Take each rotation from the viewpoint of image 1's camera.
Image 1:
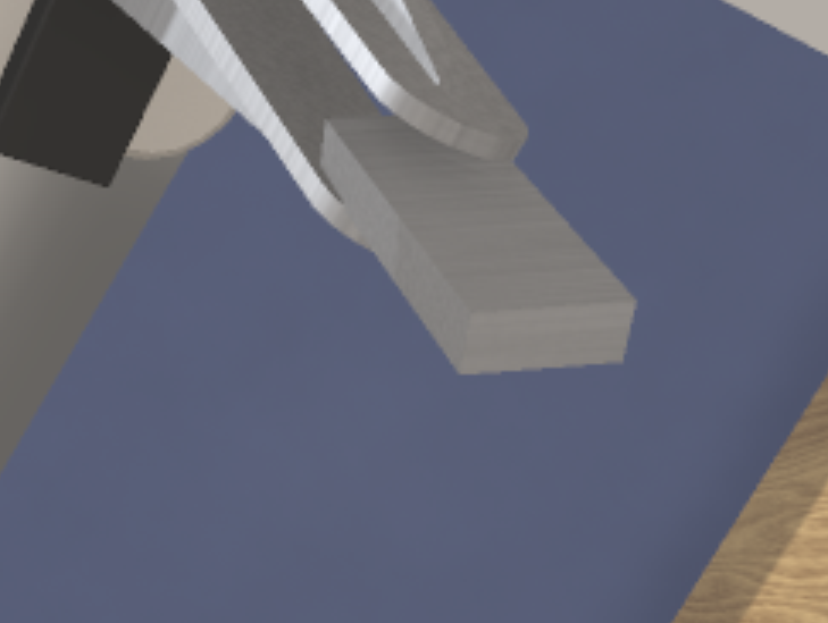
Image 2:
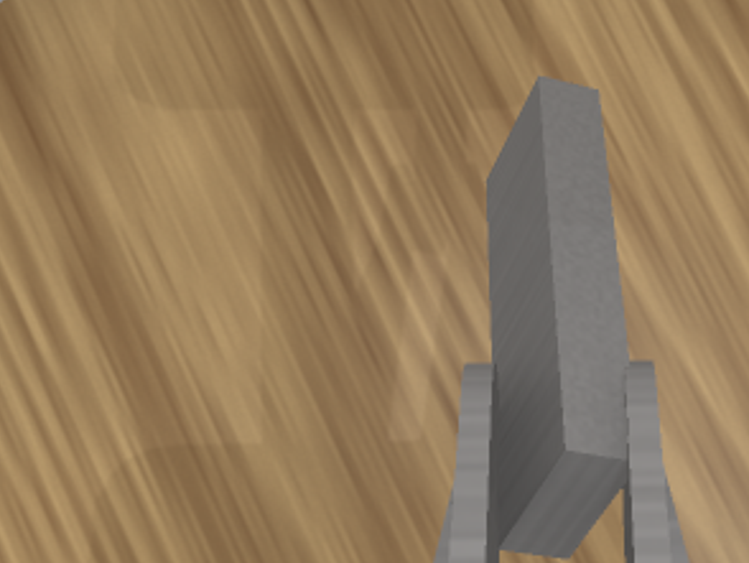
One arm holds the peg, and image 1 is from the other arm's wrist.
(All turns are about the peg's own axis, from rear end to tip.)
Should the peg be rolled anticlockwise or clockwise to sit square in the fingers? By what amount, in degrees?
Clockwise, 22 deg
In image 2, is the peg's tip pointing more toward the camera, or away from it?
Away
